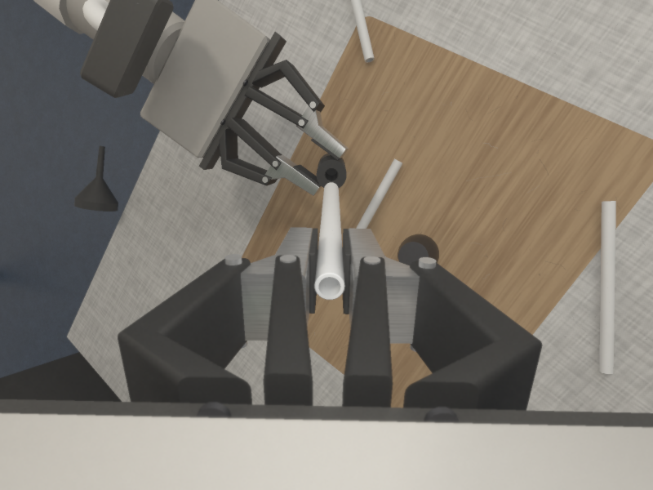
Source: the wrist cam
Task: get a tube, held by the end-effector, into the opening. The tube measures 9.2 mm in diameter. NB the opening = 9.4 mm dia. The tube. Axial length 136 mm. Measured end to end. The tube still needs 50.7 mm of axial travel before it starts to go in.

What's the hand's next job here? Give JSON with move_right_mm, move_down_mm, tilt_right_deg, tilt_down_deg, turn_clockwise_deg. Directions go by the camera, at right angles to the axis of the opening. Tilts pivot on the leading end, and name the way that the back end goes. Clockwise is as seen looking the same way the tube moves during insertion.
{"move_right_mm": 0.0, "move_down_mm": 0.0, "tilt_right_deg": 0, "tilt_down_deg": 0, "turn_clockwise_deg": 0}
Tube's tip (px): (331, 189)
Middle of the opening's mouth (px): (331, 175)
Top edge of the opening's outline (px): (331, 168)
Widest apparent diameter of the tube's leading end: 14 px
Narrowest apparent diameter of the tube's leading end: 14 px
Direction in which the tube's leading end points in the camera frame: [0.02, -0.35, 0.94]
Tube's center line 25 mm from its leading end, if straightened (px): (331, 199)
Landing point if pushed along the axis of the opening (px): (331, 175)
